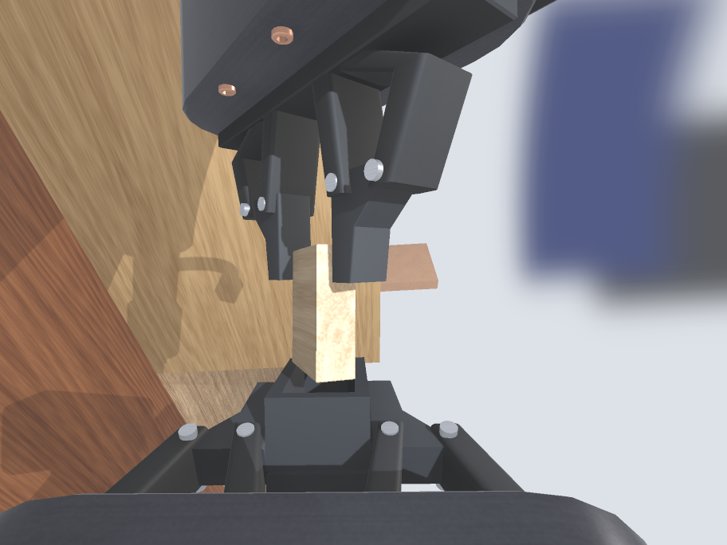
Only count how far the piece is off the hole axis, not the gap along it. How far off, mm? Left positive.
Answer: 1 mm
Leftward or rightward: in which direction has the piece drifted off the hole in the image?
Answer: Leftward
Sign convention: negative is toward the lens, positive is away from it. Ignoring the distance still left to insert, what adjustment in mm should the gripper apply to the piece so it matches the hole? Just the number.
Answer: 6
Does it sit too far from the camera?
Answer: No.
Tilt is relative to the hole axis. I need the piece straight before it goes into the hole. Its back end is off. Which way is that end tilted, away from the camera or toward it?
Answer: Away from the camera.
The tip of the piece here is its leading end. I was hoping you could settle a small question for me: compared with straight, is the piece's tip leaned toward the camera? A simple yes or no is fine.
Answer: Yes
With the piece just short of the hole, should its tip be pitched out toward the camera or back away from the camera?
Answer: Back away from the camera
